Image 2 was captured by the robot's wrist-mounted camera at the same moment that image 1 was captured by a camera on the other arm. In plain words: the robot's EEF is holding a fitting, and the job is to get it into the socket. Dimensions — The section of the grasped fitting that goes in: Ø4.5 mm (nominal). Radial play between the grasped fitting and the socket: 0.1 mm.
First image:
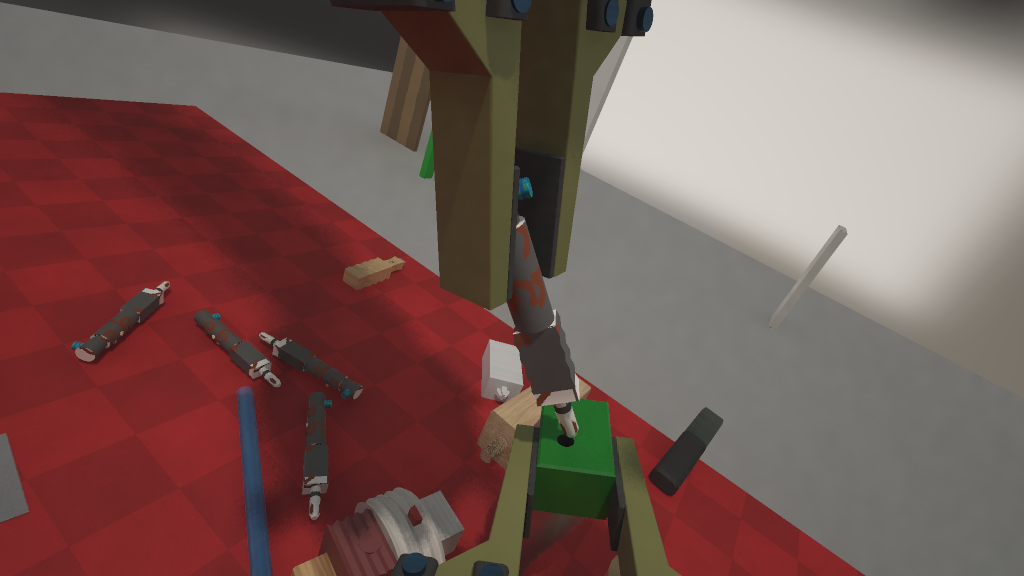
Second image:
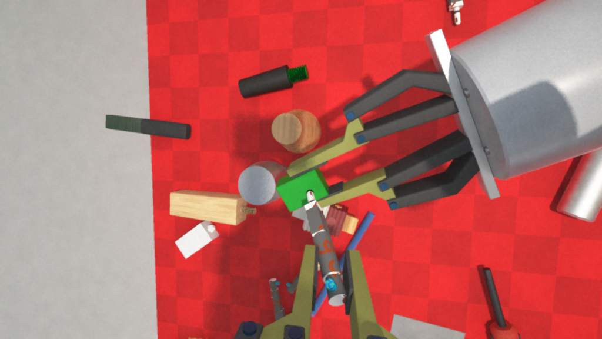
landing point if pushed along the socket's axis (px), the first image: (570, 442)
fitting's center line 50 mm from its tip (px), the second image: (326, 255)

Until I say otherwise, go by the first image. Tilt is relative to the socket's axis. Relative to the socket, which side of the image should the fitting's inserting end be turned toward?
Left
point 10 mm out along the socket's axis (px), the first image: (569, 412)

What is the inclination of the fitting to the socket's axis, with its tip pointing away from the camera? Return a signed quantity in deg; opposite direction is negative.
7

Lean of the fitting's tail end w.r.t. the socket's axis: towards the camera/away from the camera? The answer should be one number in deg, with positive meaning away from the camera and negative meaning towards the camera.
-7
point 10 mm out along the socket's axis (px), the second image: (309, 199)
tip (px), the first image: (571, 433)
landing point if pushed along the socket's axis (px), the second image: (309, 190)
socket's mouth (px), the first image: (565, 440)
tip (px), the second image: (309, 192)
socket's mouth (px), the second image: (310, 192)
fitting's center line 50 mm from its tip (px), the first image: (520, 277)
